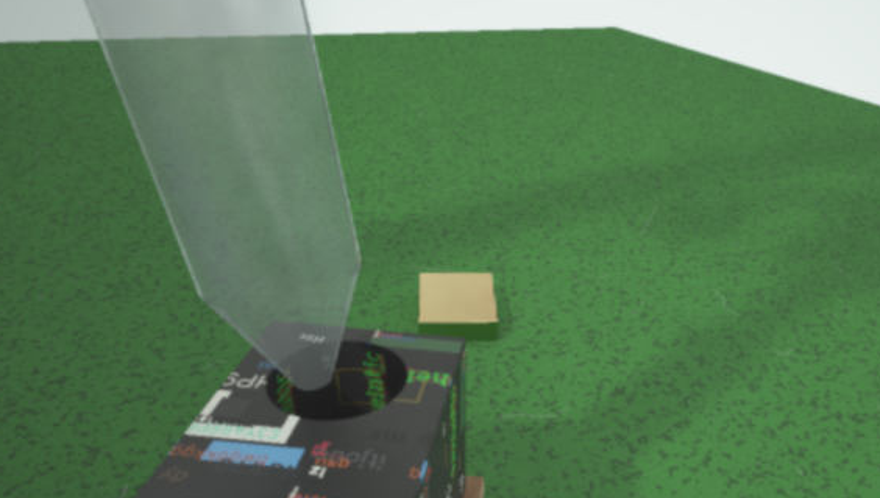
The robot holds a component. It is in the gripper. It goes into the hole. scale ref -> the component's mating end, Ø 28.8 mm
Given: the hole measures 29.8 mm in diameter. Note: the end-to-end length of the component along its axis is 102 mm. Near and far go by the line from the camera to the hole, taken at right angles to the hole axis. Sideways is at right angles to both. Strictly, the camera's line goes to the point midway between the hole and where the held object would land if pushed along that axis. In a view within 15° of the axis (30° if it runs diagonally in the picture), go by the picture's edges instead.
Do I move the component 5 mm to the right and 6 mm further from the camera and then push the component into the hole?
No. Swing the component's upper end 6 deg to the right, pivoting on its bottom. Then make that move, and guide it straight in.
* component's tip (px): (313, 379)
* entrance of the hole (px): (338, 377)
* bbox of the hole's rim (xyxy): [265, 340, 407, 420]
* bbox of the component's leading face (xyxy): [295, 368, 331, 390]
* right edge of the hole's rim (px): (406, 368)
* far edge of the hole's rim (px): (332, 341)
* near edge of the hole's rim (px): (345, 419)
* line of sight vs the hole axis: 55 deg
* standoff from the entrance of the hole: 4 mm
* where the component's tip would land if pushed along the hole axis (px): (316, 395)
